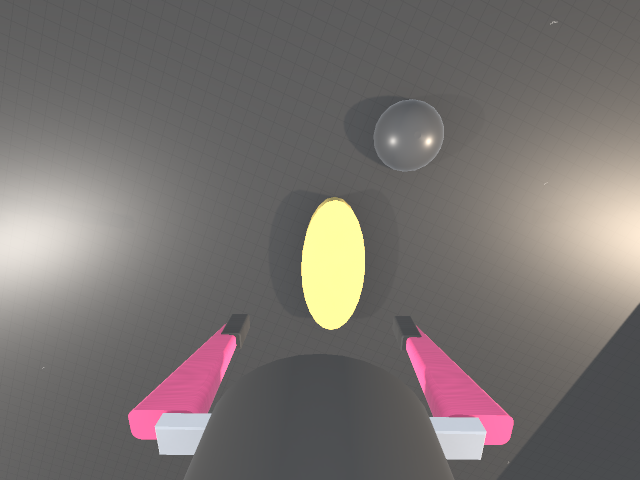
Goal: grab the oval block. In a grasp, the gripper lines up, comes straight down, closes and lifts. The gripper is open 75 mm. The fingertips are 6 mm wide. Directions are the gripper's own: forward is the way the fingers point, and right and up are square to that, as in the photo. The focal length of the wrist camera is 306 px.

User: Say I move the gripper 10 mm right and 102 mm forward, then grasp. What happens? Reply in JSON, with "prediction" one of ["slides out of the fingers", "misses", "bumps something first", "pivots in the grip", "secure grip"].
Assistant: {"prediction": "secure grip"}
